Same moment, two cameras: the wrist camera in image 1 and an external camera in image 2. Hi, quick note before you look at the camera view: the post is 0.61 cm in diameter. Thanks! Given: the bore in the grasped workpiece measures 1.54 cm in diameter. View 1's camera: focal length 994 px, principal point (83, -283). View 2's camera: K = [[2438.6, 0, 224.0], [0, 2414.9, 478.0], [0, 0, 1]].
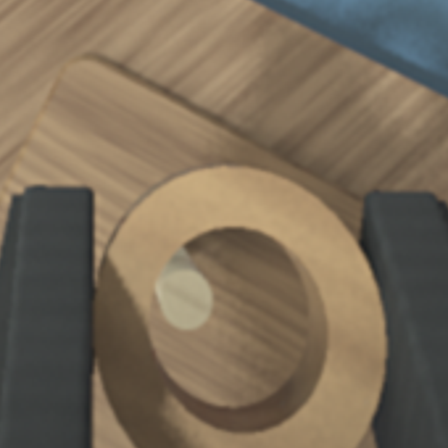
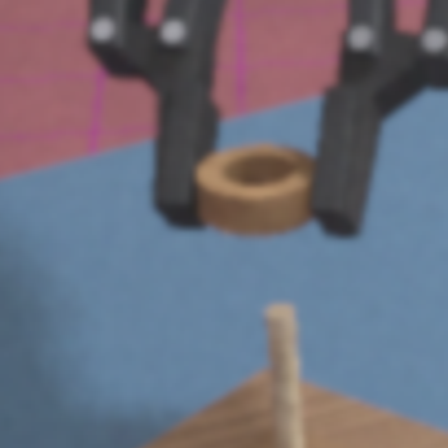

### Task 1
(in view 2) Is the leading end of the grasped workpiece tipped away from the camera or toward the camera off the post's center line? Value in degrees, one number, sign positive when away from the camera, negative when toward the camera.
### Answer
0
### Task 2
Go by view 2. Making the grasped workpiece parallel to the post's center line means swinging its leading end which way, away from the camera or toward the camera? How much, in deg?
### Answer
0°
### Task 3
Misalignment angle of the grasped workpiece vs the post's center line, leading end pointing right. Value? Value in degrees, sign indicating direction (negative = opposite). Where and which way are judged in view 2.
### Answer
0
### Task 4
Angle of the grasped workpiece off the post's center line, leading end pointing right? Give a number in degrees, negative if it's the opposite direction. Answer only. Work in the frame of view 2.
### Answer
0
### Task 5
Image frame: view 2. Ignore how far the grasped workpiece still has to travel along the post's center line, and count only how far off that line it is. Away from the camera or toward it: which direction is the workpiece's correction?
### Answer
Away from the camera.
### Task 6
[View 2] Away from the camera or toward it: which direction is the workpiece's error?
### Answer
Toward the camera.
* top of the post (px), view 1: (186, 299)
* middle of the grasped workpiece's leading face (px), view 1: (226, 309)
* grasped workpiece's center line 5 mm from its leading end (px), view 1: (232, 318)
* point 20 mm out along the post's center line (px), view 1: (200, 329)
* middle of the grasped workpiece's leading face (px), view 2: (261, 210)
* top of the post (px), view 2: (280, 311)
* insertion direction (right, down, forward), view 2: [0.07, 0.84, 0.53]
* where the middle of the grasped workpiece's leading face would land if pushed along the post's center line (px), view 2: (267, 315)
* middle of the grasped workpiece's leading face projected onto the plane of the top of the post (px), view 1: (203, 276)
